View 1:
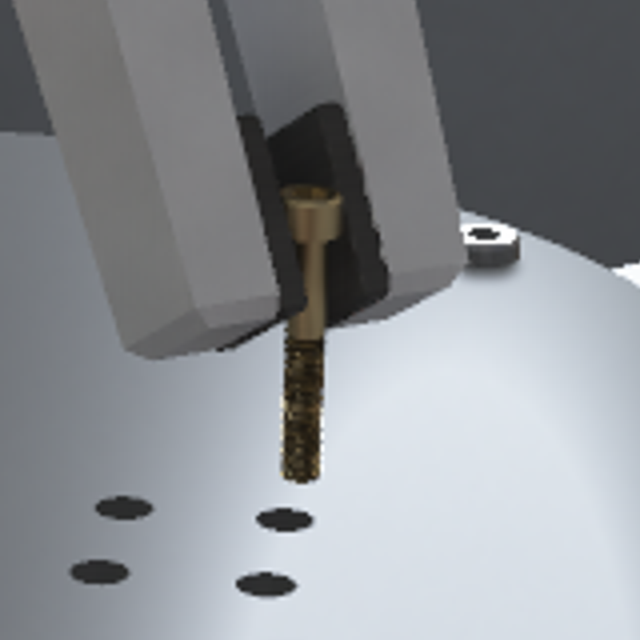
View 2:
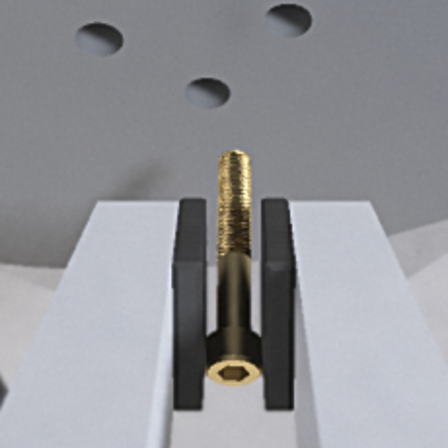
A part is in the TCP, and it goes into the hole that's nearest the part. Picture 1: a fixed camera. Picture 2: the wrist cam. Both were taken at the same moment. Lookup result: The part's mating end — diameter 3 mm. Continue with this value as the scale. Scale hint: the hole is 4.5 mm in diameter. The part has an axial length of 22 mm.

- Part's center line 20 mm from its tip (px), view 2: [233, 356]
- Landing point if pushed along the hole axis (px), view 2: [234, 93]
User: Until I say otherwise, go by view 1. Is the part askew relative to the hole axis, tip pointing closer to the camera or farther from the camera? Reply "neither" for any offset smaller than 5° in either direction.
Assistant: neither
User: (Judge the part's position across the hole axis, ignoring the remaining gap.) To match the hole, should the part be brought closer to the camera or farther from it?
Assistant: Closer
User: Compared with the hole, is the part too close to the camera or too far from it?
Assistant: Too far
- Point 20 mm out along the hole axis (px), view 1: [274, 326]
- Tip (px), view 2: [234, 159]
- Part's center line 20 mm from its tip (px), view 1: [309, 213]
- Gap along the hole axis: 8.1 mm
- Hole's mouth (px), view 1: [266, 585]
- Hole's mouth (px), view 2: [207, 93]
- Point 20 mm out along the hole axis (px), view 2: [203, 270]
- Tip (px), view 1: [300, 476]
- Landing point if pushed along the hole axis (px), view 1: [296, 578]
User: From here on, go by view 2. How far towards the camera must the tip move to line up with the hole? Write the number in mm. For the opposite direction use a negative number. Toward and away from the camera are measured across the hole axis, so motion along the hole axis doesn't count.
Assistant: -0.1
